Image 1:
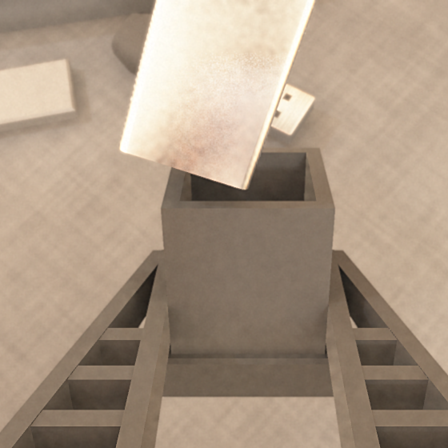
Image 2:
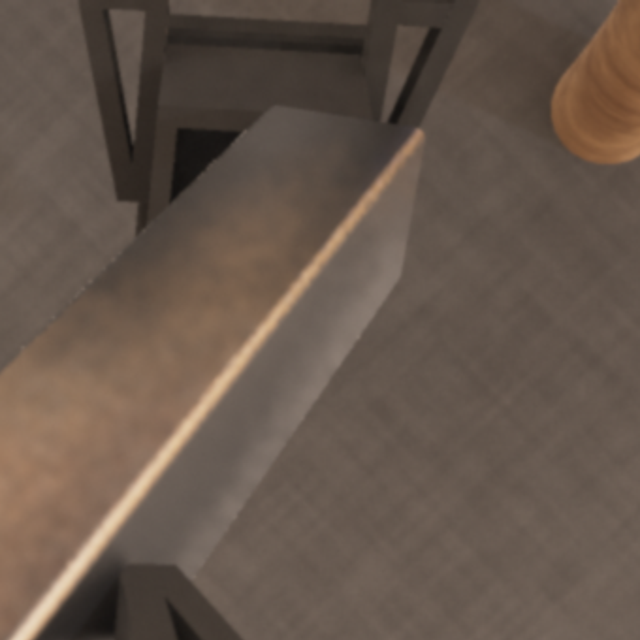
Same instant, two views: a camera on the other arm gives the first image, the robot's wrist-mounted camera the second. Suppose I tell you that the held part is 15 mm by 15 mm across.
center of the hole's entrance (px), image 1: (248, 174)
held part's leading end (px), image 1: (188, 149)
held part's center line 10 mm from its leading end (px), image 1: (213, 67)
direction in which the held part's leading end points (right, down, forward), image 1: [-0.32, 0.82, 0.46]
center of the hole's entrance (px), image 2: (251, 215)
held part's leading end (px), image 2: (333, 196)
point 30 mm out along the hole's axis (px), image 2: (252, 345)
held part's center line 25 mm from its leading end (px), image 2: (245, 300)
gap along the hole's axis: 5 mm
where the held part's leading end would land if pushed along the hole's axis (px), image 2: (331, 177)
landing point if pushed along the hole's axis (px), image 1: (190, 188)

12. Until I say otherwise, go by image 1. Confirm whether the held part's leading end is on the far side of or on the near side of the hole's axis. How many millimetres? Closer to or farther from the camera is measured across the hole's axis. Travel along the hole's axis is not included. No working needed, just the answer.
near side, 4 mm

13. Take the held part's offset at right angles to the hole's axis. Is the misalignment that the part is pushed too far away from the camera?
No

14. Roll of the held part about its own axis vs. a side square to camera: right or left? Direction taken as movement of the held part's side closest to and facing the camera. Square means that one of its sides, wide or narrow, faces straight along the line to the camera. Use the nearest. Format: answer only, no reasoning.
right

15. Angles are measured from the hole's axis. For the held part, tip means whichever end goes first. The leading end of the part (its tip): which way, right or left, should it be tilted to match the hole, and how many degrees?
Right, 19°

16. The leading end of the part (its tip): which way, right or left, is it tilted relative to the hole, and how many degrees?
Left, 19°

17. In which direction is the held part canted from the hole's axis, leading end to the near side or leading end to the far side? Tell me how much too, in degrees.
near side, 1 deg

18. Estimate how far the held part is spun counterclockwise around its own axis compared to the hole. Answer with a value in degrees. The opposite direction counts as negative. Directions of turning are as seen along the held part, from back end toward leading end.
1

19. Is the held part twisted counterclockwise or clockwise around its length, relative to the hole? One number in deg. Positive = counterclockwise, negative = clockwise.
1
